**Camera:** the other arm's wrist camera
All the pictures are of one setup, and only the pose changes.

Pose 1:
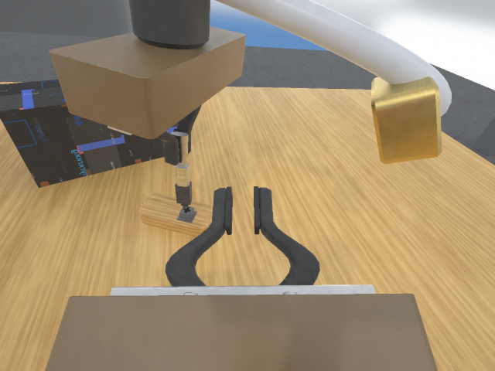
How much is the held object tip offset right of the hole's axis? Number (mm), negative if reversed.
-1.3
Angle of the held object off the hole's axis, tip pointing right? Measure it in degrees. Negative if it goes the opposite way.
0
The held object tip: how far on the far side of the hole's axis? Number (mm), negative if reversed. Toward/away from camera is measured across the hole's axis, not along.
0.7
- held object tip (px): [185, 205]
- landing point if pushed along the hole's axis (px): [185, 209]
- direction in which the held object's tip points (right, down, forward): [-0.10, 0.76, 0.64]
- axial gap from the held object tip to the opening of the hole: 4.8 mm

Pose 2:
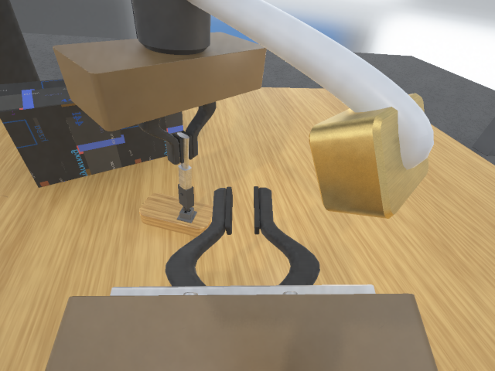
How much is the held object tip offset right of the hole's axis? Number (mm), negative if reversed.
0.2
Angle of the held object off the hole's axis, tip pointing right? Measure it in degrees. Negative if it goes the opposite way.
-1
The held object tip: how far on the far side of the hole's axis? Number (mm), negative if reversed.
0.1
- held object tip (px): [186, 209]
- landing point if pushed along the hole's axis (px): [187, 209]
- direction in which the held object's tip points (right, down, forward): [-0.09, 0.81, 0.58]
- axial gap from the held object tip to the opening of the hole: 0.8 mm
